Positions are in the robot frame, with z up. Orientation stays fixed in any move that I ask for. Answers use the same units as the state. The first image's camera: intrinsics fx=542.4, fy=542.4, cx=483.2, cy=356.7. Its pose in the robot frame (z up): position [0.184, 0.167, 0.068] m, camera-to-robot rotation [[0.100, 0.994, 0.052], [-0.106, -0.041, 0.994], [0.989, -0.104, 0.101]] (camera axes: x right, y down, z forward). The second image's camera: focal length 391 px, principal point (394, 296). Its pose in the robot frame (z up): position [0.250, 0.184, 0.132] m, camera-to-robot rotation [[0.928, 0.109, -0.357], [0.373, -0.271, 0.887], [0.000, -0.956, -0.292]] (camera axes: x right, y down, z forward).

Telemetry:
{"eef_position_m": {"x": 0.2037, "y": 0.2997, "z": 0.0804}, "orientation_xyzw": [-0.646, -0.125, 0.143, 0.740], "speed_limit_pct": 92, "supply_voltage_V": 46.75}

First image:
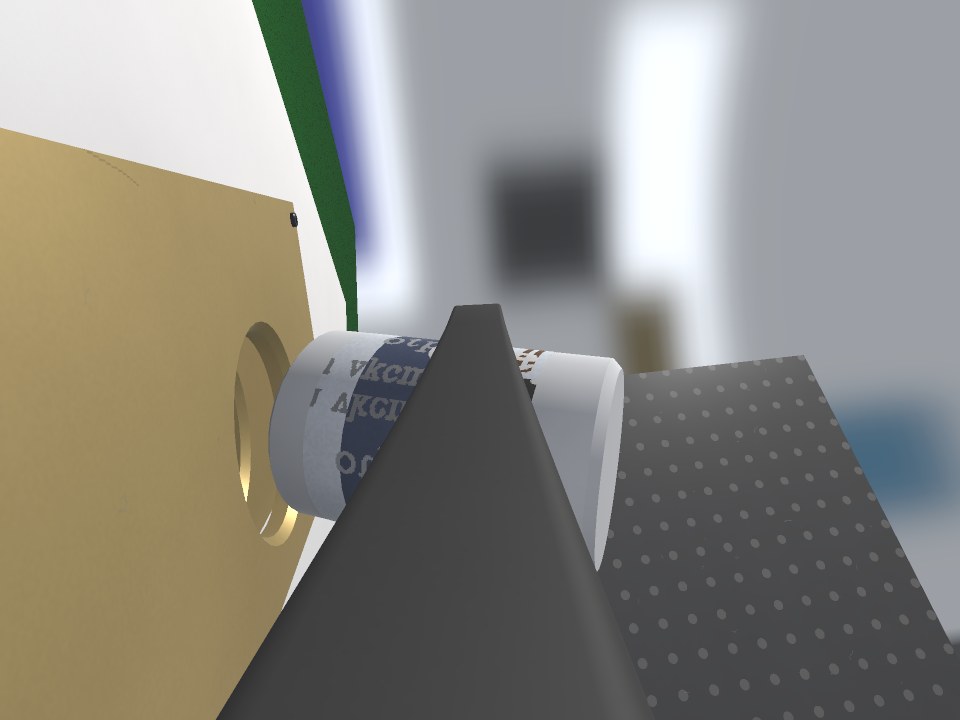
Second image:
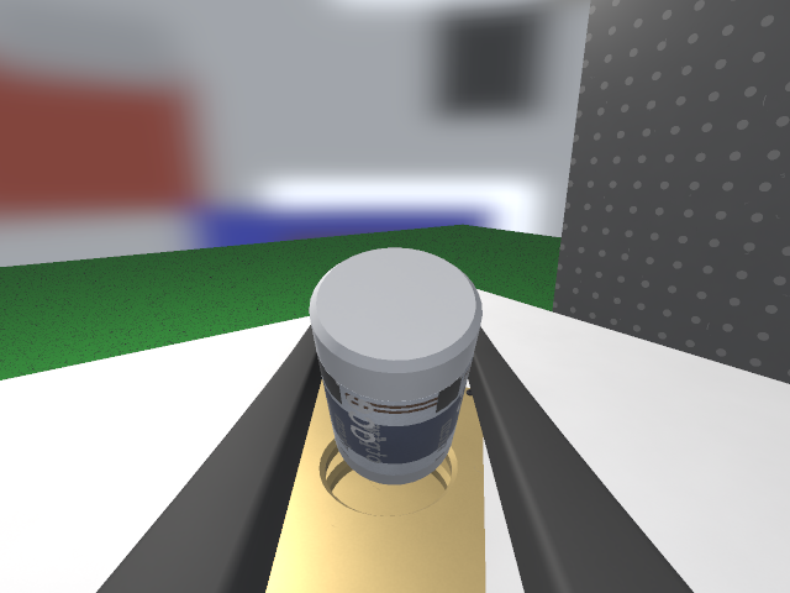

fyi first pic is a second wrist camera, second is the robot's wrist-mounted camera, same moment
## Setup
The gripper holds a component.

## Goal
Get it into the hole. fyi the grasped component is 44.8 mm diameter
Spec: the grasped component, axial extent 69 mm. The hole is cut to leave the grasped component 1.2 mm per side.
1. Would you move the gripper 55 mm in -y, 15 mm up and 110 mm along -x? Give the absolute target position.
{"x": 0.0937, "y": 0.2447, "z": 0.0954}

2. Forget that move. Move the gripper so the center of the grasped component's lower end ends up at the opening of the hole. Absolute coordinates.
{"x": 0.2040, "y": 0.2936, "z": 0.0697}
